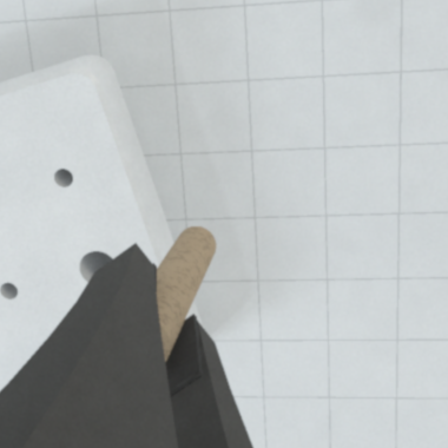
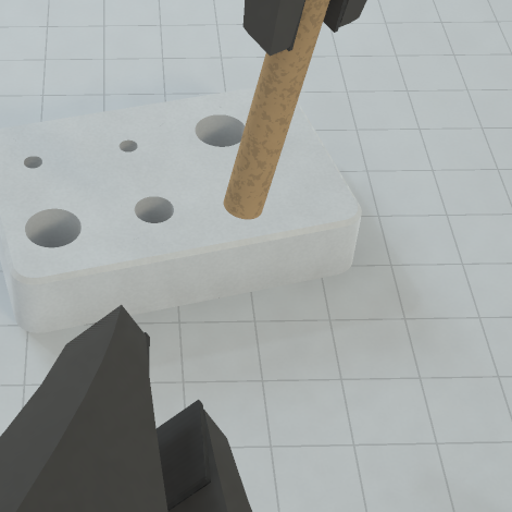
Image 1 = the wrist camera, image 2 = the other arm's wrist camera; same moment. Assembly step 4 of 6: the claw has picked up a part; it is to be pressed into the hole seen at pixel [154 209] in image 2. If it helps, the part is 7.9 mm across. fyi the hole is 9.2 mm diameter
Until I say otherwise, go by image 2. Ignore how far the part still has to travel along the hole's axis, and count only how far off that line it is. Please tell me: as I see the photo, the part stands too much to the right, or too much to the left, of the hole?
Too much to the right

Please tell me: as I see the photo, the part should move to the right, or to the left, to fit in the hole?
To the left

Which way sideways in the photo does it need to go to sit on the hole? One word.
left

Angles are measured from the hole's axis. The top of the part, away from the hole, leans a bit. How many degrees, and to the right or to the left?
9° to the right

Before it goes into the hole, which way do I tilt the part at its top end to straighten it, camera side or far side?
Camera side

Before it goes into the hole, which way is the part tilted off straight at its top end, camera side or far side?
Far side

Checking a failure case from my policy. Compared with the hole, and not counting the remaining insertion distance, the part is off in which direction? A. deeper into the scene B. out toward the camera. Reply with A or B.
B

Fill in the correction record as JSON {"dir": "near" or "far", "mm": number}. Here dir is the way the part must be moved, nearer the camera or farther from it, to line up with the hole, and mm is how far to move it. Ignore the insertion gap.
{"dir": "far", "mm": 25.9}

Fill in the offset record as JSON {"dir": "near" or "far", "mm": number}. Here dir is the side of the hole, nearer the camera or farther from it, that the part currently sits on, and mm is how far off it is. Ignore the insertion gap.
{"dir": "near", "mm": 25.9}
